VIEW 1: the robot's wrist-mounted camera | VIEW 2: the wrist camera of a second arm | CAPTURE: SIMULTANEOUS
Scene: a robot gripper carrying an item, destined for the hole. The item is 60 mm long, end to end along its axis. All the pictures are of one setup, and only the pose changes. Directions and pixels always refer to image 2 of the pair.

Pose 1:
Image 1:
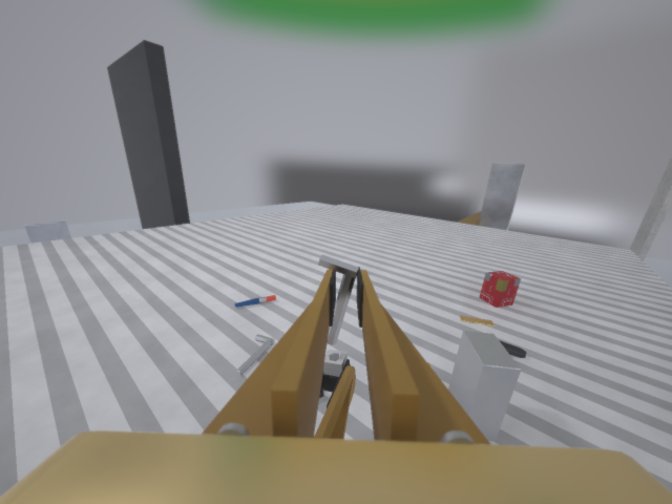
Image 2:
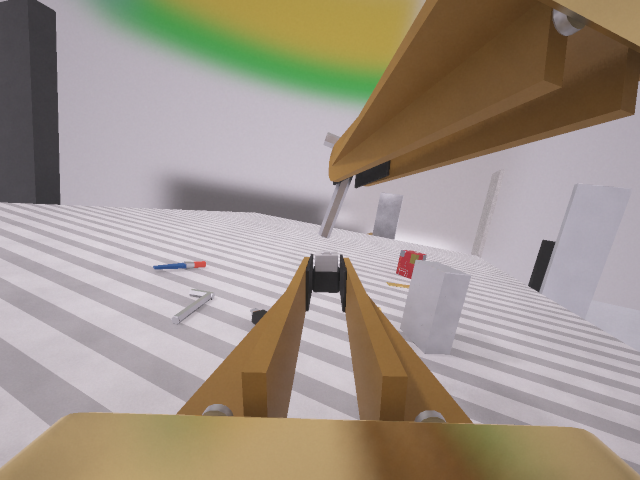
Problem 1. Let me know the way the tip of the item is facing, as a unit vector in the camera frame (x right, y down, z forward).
[-0.35, 0.92, 0.18]
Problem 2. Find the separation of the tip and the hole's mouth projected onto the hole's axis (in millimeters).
10.7 mm

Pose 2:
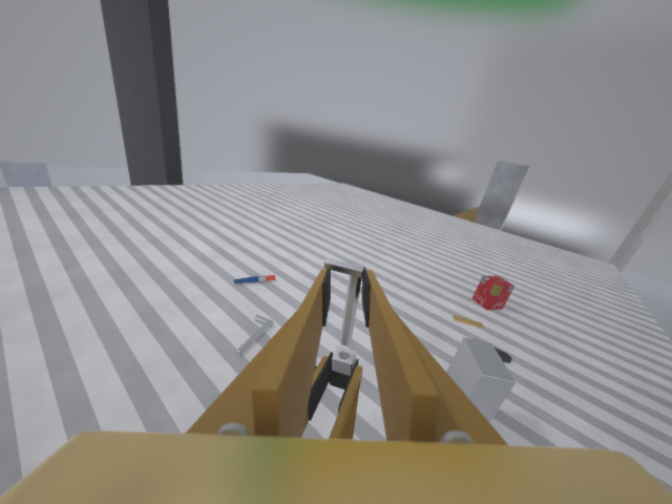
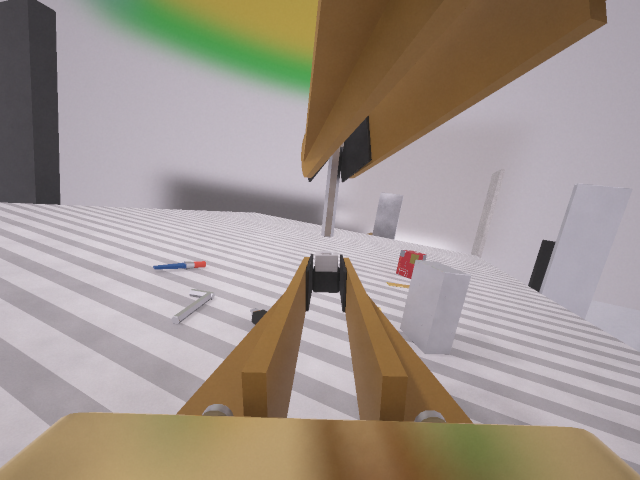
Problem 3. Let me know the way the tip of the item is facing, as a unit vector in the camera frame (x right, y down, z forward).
[-0.10, 0.98, 0.19]
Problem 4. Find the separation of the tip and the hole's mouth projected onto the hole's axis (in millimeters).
11.0 mm

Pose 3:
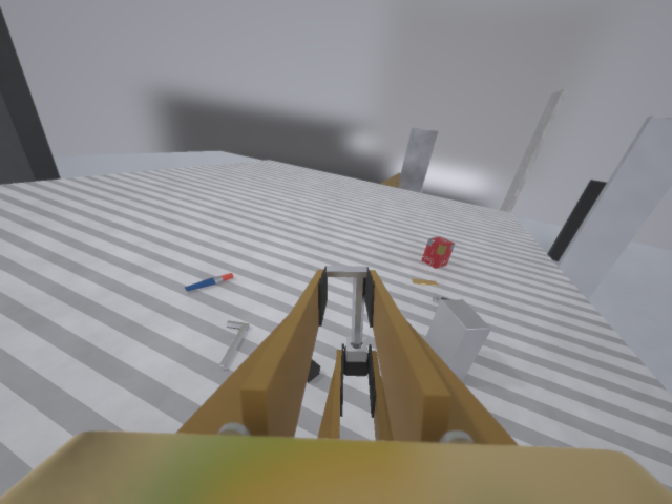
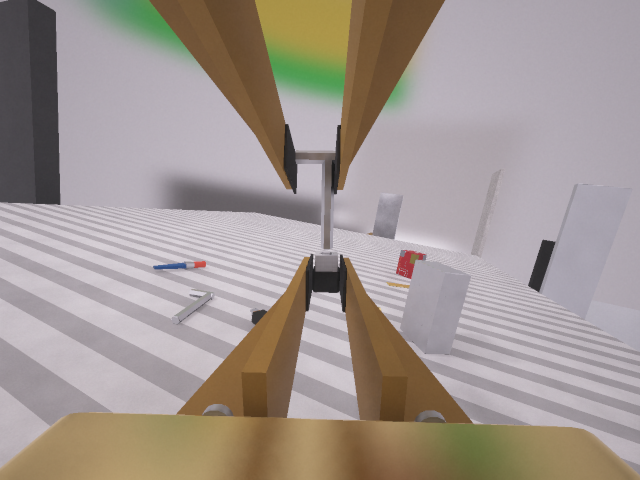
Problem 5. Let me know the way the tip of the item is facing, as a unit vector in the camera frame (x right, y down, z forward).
[-0.02, 0.98, 0.19]
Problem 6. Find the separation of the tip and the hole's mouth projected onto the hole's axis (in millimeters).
3.1 mm

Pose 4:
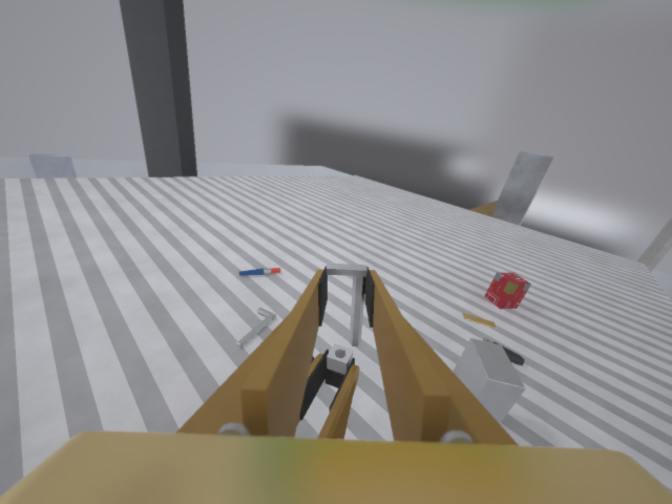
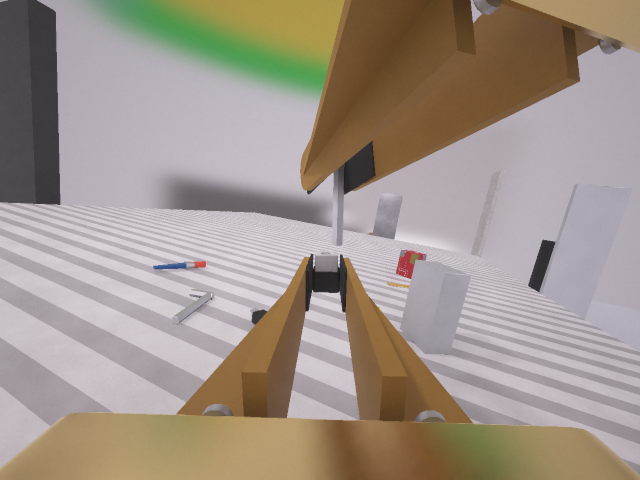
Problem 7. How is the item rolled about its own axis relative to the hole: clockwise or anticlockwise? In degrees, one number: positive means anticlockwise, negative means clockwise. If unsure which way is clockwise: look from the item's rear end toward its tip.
19
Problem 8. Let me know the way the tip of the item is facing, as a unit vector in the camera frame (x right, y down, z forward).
[-0.01, 0.98, 0.18]
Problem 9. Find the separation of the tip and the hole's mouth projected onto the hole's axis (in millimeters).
3.8 mm

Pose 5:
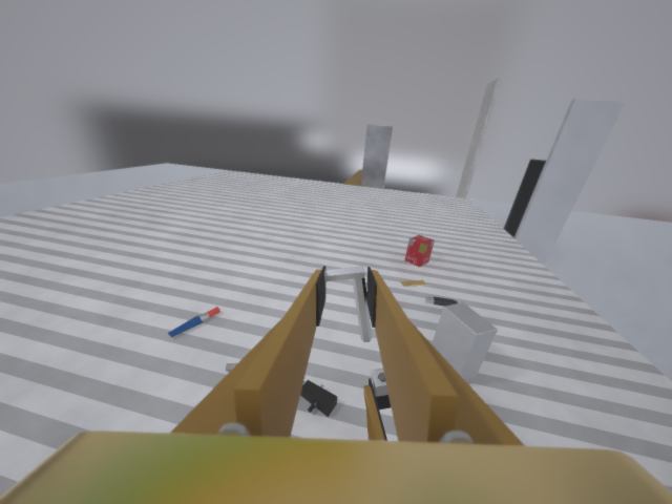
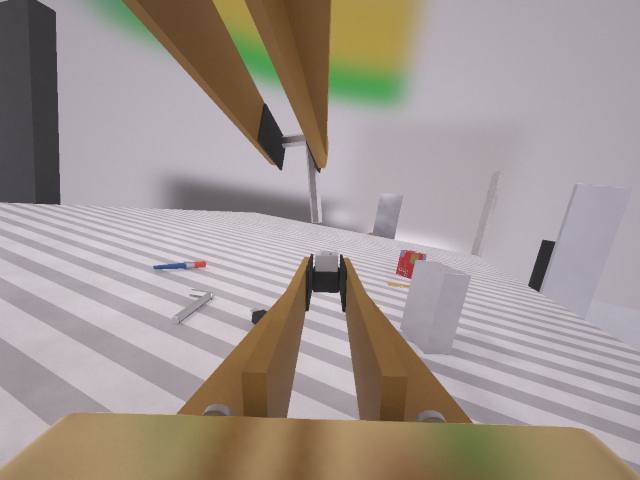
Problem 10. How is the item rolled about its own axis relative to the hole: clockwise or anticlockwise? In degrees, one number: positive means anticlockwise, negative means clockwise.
-10
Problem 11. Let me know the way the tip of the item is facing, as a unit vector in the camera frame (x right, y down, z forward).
[0.07, 0.98, 0.19]
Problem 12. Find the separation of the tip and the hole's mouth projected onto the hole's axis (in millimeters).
18.1 mm
